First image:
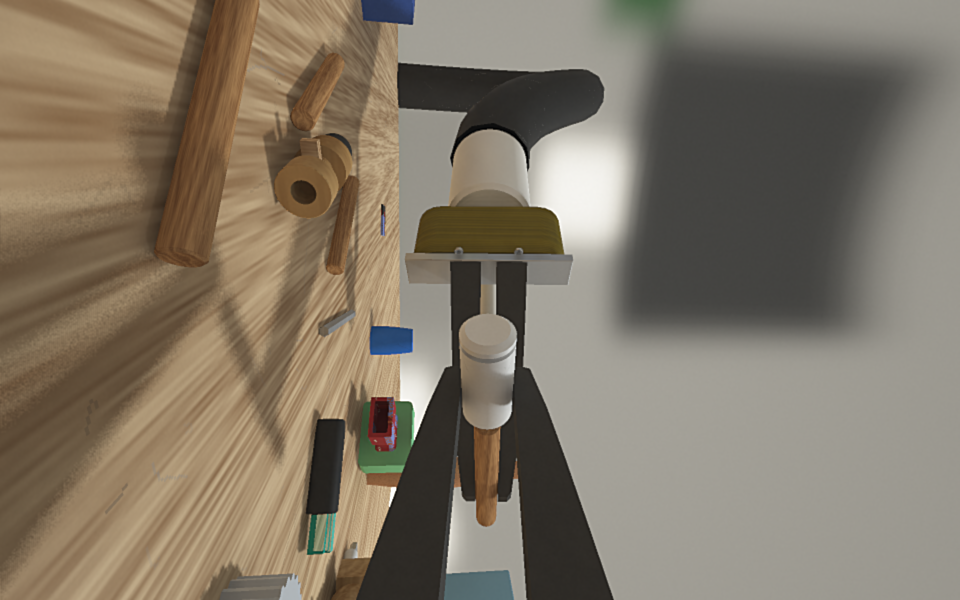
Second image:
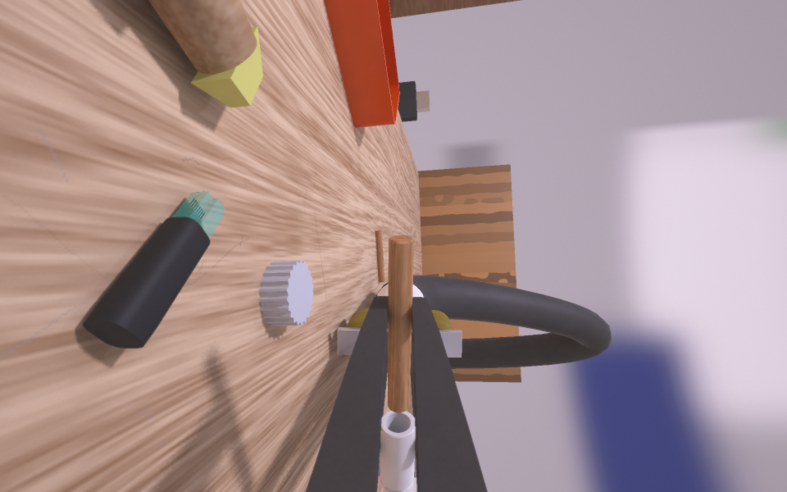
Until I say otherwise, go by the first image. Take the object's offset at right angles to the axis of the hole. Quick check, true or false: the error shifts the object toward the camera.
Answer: False
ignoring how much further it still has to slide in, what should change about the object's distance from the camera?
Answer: make it closer
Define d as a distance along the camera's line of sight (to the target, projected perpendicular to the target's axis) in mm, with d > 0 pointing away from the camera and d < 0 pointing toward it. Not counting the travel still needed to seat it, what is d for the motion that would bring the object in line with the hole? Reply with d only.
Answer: -2.1
